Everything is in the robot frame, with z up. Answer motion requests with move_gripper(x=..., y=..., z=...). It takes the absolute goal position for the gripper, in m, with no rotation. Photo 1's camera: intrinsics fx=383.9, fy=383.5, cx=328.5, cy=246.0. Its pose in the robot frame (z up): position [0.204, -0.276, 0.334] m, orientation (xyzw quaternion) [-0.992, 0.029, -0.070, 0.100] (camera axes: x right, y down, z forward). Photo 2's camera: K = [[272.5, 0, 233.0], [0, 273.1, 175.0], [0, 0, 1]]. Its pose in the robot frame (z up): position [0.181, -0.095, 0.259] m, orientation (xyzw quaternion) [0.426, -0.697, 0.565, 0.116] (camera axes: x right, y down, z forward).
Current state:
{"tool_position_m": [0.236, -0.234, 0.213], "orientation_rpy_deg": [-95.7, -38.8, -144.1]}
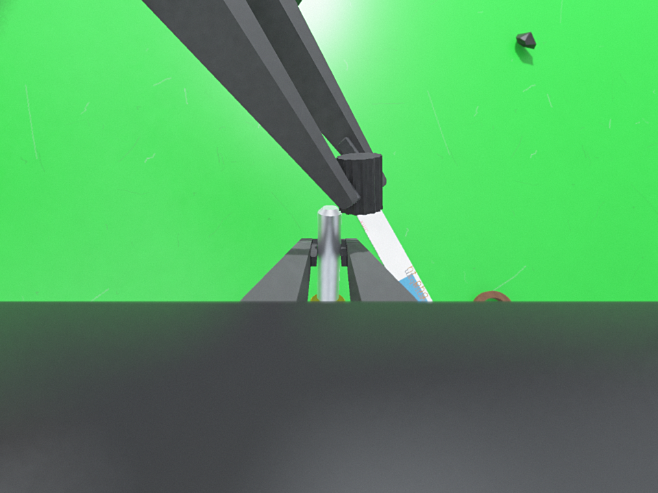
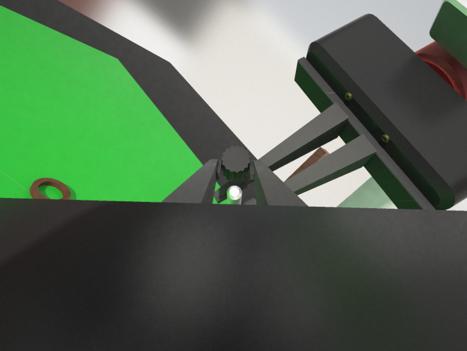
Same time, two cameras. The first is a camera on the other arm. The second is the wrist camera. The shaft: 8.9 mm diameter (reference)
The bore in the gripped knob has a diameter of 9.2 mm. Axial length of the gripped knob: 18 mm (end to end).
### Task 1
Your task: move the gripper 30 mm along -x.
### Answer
move_gripper(x=0.206, y=-0.234, z=0.213)
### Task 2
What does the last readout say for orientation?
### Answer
[-95.7, -38.8, -144.1]
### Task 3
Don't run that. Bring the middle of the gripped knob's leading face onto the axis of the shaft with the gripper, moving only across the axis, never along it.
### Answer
move_gripper(x=0.226, y=-0.229, z=0.206)
